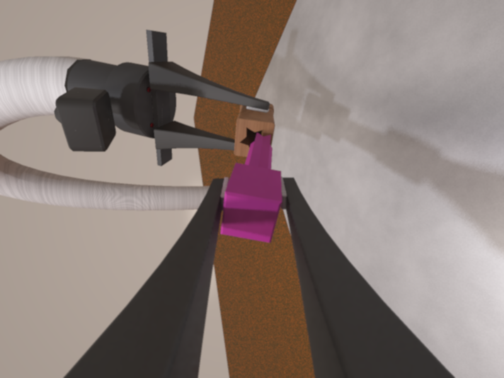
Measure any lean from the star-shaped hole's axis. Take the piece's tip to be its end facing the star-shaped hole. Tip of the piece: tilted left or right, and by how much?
Right by 3°
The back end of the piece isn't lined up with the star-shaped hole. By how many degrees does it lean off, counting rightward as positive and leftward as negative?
-3°
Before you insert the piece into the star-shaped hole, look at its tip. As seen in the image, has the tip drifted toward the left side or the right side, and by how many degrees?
The right side, 3 degrees
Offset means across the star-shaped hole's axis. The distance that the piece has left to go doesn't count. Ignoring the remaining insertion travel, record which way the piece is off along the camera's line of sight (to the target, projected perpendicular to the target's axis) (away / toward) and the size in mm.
Away, 1.7 mm
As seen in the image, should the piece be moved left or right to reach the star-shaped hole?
Left
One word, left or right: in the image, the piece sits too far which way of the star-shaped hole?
right
